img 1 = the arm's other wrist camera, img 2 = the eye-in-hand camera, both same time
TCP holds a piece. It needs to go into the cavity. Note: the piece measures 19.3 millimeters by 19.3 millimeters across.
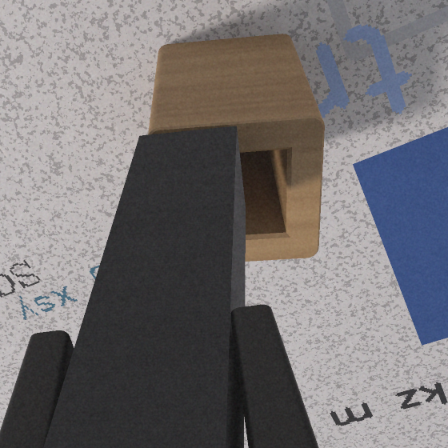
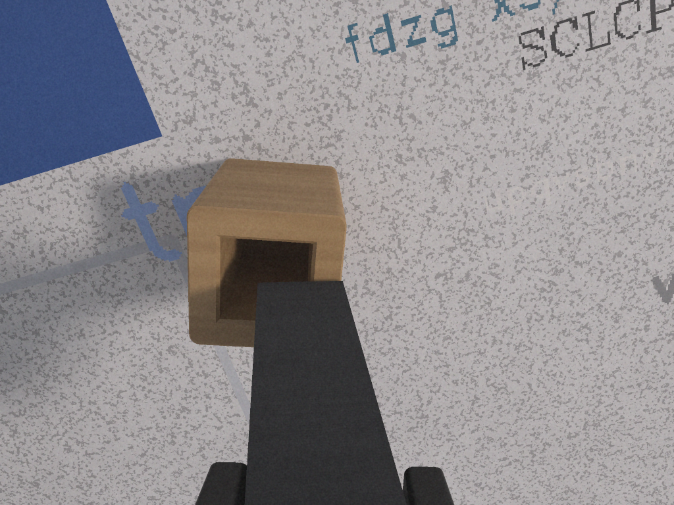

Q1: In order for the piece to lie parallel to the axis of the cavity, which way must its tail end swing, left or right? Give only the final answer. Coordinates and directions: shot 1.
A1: Right

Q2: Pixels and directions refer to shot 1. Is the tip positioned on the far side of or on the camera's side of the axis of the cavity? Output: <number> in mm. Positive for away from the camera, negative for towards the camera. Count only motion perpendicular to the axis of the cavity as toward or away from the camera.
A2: -7.7

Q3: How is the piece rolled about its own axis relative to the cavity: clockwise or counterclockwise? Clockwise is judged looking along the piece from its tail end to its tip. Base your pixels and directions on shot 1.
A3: Counterclockwise
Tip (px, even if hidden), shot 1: [194, 171]
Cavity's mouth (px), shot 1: [237, 198]
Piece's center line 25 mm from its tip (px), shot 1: [184, 243]
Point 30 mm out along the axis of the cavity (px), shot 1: [247, 290]
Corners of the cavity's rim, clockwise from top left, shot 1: [185, 158], [287, 151], [286, 234], [192, 240]
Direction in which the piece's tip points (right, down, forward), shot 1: [0.11, -0.58, 0.81]
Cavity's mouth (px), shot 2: [264, 283]
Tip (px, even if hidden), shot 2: [300, 316]
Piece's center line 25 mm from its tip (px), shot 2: [306, 381]
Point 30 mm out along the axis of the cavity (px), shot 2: [250, 356]
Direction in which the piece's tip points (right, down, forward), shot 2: [-0.11, -0.38, 0.92]
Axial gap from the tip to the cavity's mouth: 0.9 mm
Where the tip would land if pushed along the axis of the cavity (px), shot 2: [300, 315]
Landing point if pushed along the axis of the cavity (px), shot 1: [194, 169]

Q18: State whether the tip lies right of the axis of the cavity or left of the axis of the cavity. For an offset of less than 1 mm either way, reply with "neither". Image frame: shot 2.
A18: Right
